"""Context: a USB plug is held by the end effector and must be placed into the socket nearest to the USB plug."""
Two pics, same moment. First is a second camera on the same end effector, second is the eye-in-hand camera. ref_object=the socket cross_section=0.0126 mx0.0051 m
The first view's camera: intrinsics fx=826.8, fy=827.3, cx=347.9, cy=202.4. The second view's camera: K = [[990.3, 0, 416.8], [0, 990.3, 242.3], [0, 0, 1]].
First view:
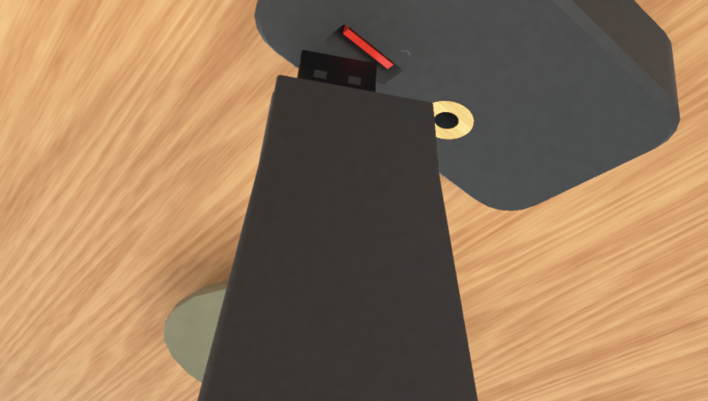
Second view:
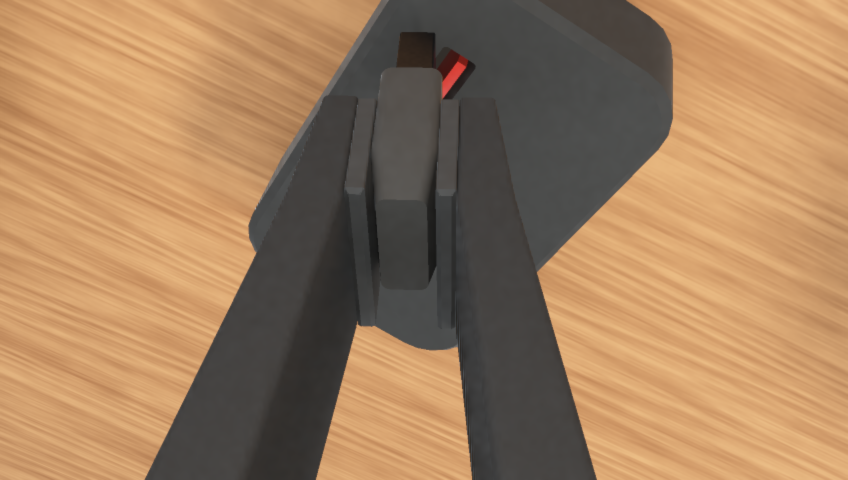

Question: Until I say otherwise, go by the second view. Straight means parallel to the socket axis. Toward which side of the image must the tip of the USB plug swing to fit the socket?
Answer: Right

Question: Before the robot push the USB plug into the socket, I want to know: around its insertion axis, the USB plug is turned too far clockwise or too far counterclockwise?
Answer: Too far counterclockwise

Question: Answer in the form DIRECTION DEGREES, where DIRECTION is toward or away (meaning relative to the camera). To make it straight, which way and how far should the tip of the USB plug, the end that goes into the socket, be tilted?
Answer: away 2

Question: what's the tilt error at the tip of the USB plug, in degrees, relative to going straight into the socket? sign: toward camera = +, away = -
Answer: +2°

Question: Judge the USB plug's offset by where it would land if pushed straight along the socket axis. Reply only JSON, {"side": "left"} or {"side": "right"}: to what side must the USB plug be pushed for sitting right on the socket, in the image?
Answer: {"side": "right"}

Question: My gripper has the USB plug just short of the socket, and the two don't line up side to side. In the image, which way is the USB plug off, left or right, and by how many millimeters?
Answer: Left, 3 mm

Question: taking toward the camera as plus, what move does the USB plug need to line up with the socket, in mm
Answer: -3 mm

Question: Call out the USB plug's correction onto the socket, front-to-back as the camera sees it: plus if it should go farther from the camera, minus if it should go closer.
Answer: +3 mm
